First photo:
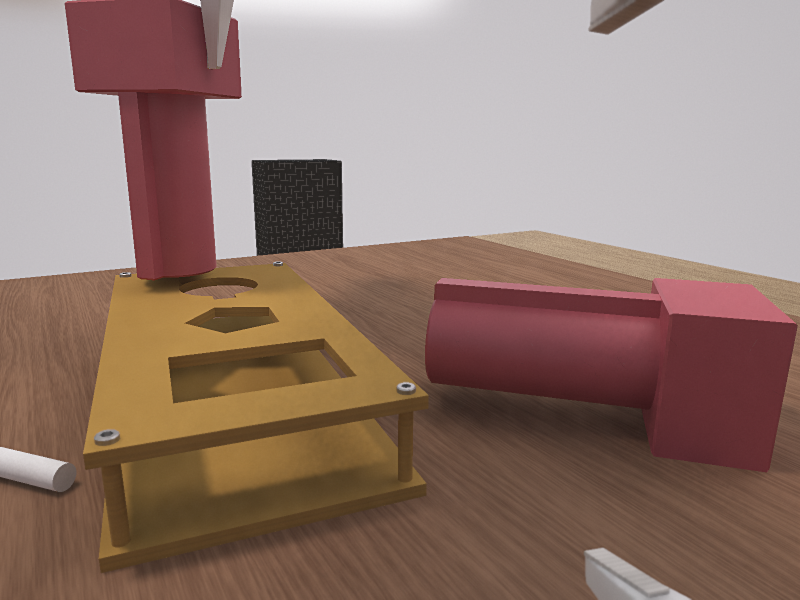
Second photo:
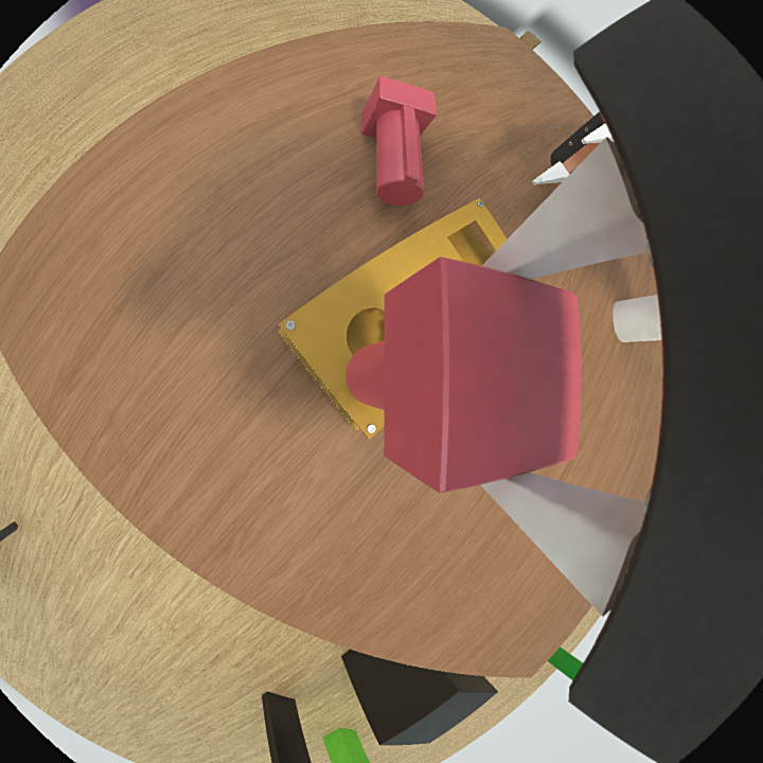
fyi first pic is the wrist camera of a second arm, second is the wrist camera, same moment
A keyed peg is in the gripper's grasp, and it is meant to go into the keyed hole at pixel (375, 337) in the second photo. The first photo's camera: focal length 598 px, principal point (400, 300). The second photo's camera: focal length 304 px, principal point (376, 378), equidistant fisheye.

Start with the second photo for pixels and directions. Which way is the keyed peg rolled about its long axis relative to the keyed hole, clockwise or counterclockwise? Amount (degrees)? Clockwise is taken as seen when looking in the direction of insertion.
Clockwise, 39°

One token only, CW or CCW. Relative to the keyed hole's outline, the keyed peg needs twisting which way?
CCW

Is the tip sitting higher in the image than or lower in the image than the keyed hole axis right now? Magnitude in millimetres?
Lower, 25.6 mm

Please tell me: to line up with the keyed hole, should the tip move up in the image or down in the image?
Up

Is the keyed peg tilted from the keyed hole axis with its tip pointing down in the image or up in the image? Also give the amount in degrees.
0°

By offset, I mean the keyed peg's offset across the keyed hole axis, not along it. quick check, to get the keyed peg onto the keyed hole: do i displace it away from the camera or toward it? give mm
away from the camera, 7.2 mm
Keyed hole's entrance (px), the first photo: (219, 286)
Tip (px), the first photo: (178, 269)
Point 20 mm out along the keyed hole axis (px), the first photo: (216, 249)
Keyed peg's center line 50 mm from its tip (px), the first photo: (170, 178)
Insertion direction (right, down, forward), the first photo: [-0.01, 0.96, 0.27]
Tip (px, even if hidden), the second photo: (375, 375)
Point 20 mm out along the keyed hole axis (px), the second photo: (385, 333)
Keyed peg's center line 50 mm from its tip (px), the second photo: (407, 375)
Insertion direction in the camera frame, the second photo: [-0.33, -0.01, 0.94]
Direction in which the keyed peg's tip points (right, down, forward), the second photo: [-0.33, -0.01, 0.94]
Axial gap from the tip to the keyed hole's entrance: 6.7 mm
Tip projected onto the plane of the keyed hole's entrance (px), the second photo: (371, 375)
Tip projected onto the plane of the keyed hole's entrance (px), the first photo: (179, 281)

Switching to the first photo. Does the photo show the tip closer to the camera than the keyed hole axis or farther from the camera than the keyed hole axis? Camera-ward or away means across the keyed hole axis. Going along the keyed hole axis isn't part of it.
Farther

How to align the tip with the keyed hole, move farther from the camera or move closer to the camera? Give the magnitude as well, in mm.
Closer, 17.1 mm
